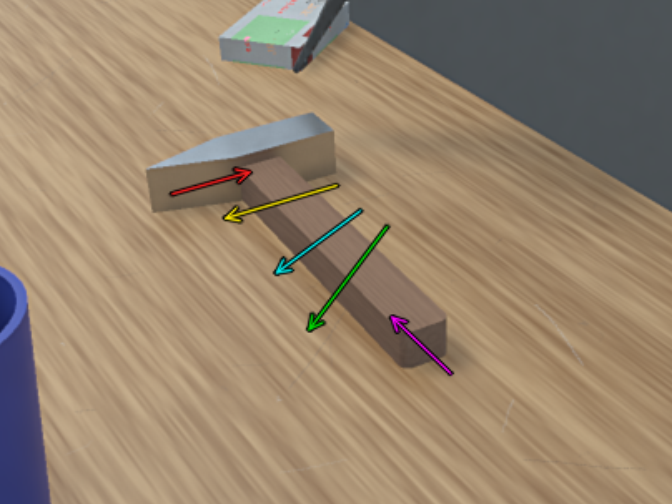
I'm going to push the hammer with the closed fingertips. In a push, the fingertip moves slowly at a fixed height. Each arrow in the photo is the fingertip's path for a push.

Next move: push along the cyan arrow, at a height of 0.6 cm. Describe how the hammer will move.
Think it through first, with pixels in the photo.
The push goes from (360, 210) to (276, 272).
In the photo, it goes mostly left.
The center of mass is at (263, 169). Projected to the push's height, it's at (264, 180).
The push's line passes below the center of mass.
Pushing left, below the center of mass, turns it clockwise.
Answer: It slides, and turns clockwise by about 25° (seen from above).
